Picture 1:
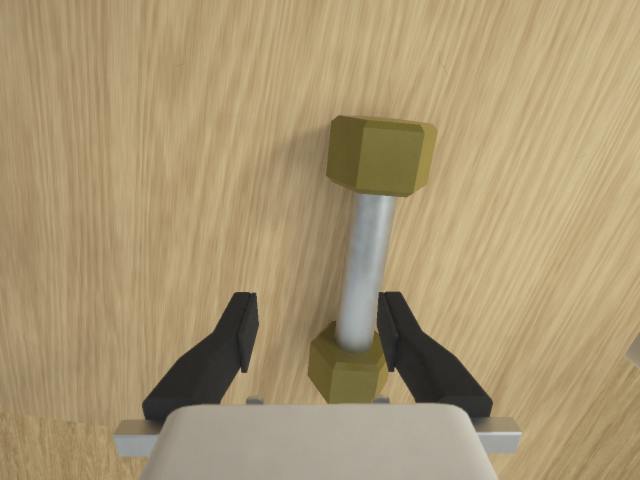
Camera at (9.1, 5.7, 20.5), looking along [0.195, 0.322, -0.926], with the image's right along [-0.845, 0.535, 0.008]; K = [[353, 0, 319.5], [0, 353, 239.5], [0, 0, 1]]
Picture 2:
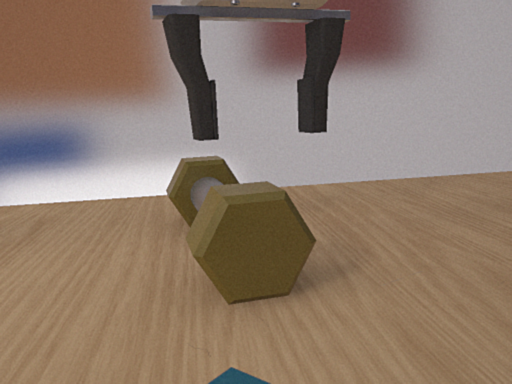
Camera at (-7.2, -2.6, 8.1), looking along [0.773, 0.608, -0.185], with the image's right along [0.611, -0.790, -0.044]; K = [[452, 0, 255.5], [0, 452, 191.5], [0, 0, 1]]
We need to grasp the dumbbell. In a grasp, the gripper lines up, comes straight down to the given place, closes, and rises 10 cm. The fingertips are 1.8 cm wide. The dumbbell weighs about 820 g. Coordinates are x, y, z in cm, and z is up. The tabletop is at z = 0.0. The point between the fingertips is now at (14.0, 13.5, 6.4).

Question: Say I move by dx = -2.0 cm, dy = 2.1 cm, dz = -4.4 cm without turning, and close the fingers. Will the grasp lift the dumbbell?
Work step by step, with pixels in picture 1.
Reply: Open fingertips: (318, 277) and (412, 276)
Their height above the table: 2.0 cm
Way in: clear.
The fingers overlap it by 1.5 cm from their tips.
Width at the pads: 2.4 cm
Once gripped, the pads press on it head-on.
Weight: about 820 g
Center of mass: (363, 270), 0.6 cm horizontally from the middle of where it's gripped
The pads can hold that.
Answer: Yes

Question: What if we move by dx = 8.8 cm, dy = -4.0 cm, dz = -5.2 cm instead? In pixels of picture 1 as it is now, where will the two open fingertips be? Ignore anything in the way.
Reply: (117, 280) and (208, 280)

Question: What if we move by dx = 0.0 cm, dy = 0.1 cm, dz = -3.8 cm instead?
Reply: (269, 273) and (367, 272)

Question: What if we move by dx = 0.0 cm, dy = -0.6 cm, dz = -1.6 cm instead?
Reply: (256, 283) and (367, 283)

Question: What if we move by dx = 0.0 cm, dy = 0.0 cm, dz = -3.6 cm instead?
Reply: (267, 273) and (367, 273)
